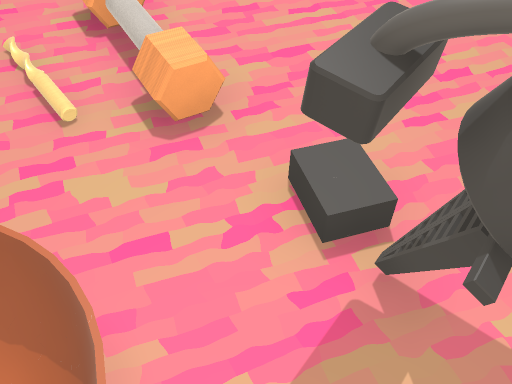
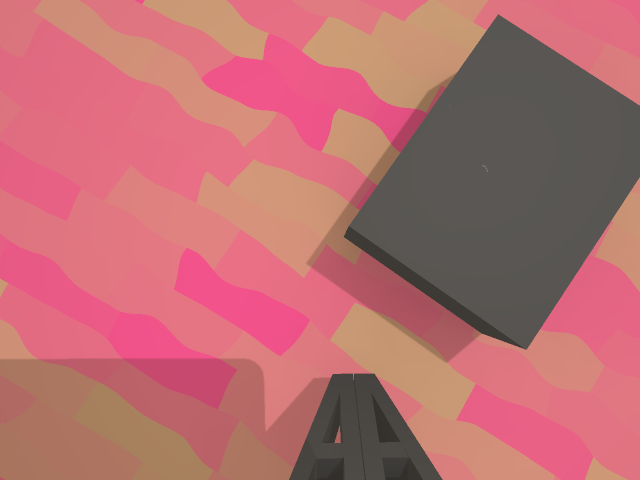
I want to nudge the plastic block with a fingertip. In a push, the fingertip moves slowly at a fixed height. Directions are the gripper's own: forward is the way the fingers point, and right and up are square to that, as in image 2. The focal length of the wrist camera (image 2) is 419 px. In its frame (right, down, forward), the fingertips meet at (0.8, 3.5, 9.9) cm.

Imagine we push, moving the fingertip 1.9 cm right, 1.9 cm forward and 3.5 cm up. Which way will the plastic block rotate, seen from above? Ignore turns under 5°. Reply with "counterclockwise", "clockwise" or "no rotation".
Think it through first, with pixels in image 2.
The push goes from (353, 388) to (429, 218).
In image 2, it goes mostly up.
The center of mass is at (489, 188). Projected to the push's height, it's at (484, 190).
The push's line passes left of the center of mass.
Pushing up, left of the center of mass, turns it clockwise.
Answer: clockwise

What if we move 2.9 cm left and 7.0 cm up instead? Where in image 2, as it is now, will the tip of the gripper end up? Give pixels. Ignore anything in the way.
(185, 72)

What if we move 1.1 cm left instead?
(305, 389)
